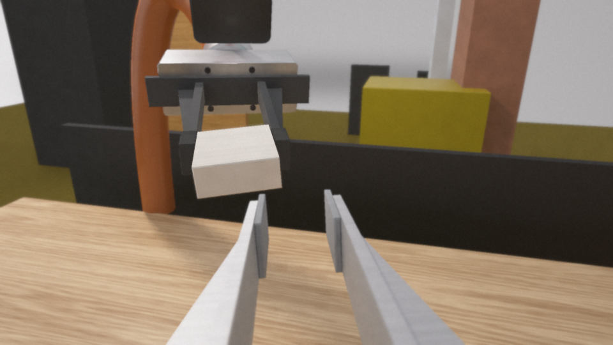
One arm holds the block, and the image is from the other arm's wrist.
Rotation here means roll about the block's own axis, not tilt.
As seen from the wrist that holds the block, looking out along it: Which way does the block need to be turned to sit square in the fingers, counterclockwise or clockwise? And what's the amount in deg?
4° counterclockwise
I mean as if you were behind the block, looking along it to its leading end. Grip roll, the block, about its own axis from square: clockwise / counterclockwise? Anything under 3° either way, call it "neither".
clockwise
